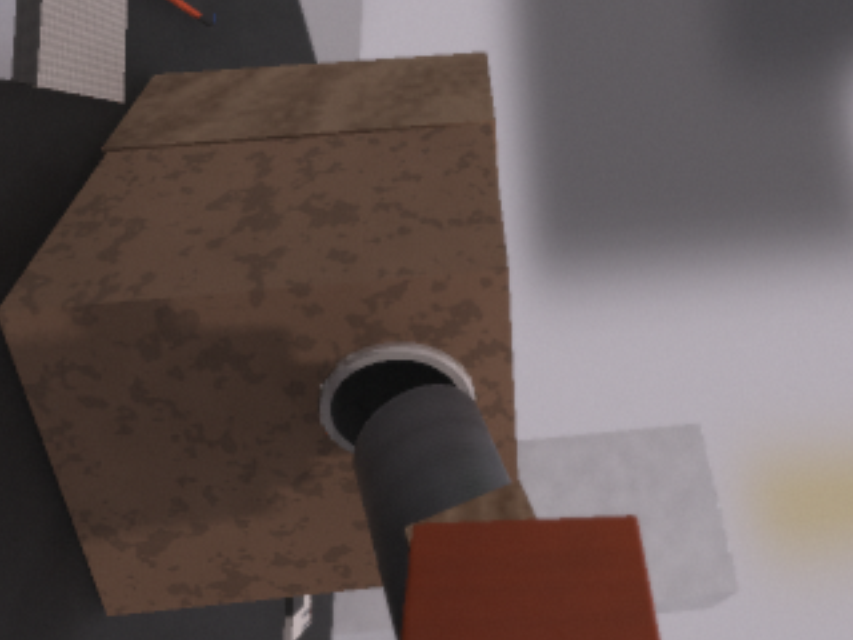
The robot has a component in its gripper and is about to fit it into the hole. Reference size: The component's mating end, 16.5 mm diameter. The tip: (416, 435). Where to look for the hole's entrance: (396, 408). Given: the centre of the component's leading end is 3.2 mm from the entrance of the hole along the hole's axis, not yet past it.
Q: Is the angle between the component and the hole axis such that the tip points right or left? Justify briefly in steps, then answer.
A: Tip at (416, 435)
10 mm back along its center line: (441, 507)
If it were straight, that would be at (414, 514)
The difference has a component of 26.8 px right
At about 8.81 px/mm, that's 26.8 / 8.81 = 3.0 mm
Its tail end leans asin(3.0 / 10) = 17° that way, so its tip points left
So: left

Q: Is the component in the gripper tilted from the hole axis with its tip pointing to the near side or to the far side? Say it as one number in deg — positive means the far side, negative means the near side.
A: +3
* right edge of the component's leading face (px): (475, 418)
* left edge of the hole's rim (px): (330, 409)
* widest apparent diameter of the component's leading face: 131 px
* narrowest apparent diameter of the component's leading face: 85 px
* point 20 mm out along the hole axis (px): (387, 575)
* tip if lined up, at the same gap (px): (395, 431)
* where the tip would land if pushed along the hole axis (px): (417, 412)
